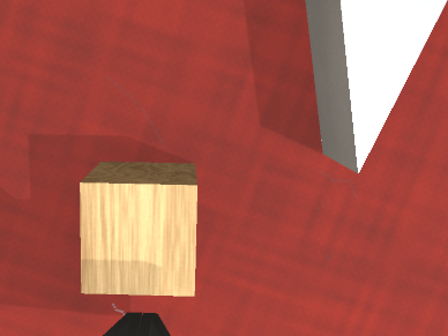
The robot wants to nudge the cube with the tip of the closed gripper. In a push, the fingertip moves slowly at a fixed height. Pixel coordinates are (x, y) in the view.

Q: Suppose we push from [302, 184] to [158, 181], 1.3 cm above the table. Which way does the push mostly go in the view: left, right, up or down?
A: left

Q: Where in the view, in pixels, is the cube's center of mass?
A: [143, 222]

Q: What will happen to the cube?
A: It slides, and turns counterclockwise by about 30° (seen from above).
